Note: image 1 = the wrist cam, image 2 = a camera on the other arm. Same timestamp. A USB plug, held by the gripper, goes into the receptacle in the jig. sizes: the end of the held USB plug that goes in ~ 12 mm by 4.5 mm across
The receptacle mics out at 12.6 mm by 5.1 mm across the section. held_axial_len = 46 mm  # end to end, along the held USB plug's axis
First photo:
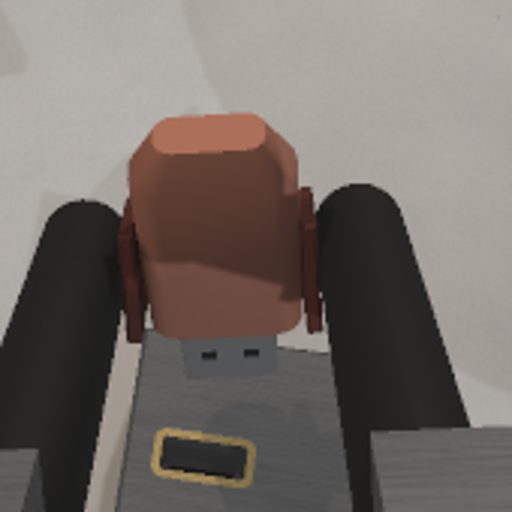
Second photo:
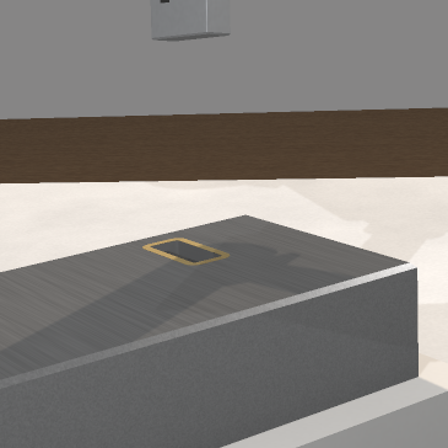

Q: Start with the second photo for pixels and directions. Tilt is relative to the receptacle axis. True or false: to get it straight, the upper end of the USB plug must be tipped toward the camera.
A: True
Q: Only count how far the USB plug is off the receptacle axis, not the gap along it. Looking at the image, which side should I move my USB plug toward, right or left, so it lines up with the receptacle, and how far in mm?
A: Left, 3.1 mm
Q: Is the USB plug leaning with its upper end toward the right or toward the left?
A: Its upper end is leaning toward the right.
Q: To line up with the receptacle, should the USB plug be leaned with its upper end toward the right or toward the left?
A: Its upper end should be leaned toward the left.
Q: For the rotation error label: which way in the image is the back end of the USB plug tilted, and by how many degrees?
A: Right, 3.1°
